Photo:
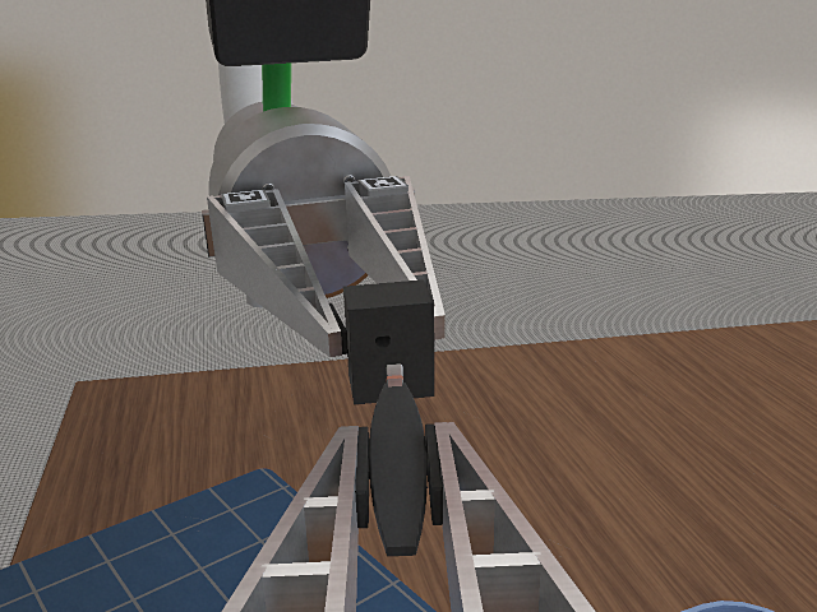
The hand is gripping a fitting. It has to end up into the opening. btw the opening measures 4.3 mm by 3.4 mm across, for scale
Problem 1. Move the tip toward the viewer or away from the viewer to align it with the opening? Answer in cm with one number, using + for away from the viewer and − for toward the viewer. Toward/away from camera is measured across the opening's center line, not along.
0.72
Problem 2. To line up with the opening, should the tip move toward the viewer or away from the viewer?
away
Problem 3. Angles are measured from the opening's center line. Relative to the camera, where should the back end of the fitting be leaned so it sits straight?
Away from the camera
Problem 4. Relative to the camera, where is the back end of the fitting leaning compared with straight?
Toward the camera
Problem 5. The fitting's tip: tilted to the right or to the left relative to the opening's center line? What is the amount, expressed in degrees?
right, 7°
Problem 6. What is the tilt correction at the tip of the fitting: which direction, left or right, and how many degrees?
Left, 7°
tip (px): (394, 368)
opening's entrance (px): (383, 340)
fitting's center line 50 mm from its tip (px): (399, 503)
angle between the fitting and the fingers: 0°
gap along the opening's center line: 2.83 cm
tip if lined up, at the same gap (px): (399, 394)
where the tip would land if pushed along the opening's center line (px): (378, 317)
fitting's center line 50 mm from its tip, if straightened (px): (437, 509)
